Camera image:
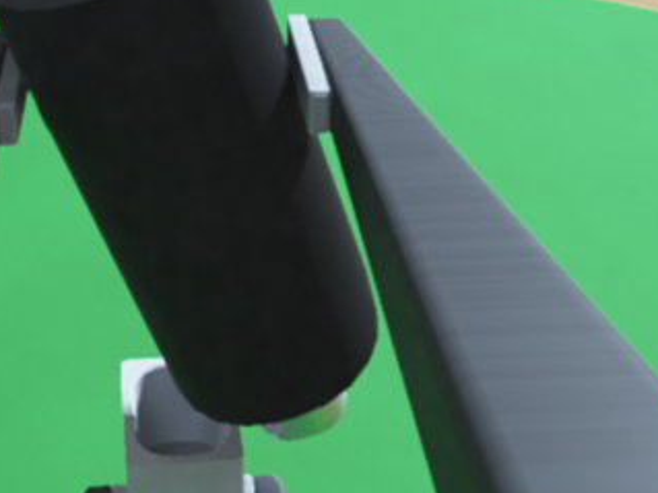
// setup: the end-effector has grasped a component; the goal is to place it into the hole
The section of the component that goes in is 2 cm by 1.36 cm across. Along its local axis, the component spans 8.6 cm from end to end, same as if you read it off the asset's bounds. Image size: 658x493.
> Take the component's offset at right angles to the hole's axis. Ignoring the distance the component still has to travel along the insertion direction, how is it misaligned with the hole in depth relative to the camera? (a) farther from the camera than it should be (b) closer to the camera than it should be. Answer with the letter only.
a
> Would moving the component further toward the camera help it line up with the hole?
Yes
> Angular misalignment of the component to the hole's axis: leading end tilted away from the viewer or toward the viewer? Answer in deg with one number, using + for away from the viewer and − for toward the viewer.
11
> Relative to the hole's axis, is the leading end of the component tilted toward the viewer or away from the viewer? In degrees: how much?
away, 11°
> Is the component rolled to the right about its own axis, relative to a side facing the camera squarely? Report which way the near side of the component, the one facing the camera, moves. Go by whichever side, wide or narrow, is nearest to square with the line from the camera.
no
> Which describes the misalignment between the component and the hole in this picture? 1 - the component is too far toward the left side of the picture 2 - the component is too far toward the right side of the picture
2
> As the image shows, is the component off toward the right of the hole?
Yes
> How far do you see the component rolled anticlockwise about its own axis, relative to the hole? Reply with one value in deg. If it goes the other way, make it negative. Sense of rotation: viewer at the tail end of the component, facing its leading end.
-2
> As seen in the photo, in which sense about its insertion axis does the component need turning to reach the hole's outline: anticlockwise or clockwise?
anticlockwise
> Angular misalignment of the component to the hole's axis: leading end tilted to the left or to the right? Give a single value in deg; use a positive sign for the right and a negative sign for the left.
17
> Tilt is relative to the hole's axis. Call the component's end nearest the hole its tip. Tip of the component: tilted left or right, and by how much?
Right by 17°
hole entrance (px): x=179, y=407
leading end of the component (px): x=299, y=385
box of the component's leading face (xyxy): [255, 334, 345, 440]
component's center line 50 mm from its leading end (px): x=194, y=140
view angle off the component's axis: 41°
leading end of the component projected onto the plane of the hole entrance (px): x=299, y=401
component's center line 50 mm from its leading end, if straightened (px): x=300, y=86
